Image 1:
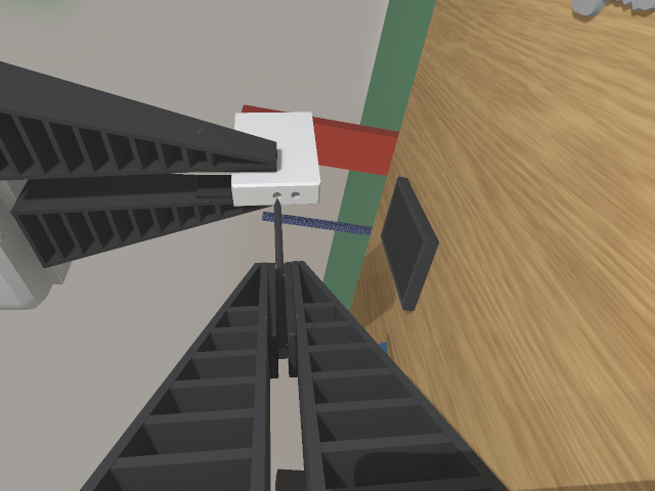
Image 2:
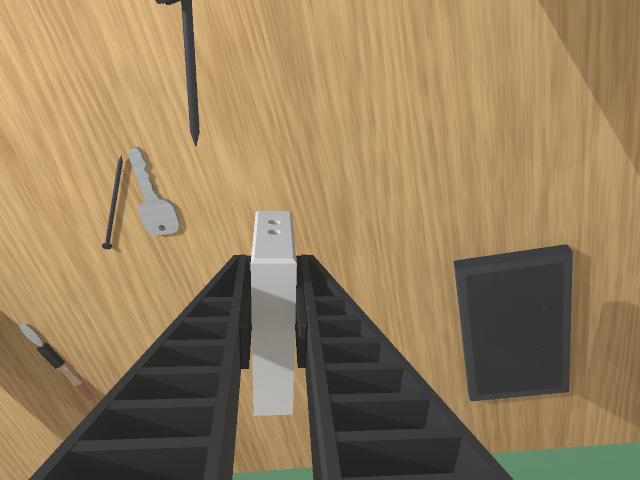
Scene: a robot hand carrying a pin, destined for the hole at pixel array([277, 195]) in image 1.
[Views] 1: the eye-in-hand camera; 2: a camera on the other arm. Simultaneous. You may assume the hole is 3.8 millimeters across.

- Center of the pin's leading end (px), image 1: (277, 198)
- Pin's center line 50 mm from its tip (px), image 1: (281, 320)
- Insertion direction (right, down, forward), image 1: [-0.09, -0.73, 0.67]
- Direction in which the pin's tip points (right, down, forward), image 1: [-0.09, -0.73, 0.67]
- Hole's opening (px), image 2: (274, 232)
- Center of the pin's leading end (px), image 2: (195, 146)
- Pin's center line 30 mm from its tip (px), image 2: (187, 20)
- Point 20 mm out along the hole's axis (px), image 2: (274, 164)
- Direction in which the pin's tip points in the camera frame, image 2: [-0.04, 0.91, 0.41]
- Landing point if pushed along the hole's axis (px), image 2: (201, 231)
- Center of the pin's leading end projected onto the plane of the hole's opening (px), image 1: (275, 154)
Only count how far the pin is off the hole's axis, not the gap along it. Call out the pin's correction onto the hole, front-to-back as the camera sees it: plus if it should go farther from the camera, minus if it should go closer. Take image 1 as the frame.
+20.6 mm
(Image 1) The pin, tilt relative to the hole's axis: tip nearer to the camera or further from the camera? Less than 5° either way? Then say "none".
none
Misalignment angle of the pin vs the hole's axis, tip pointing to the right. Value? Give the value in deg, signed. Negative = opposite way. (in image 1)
0
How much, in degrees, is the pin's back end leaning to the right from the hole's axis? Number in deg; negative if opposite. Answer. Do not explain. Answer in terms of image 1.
0
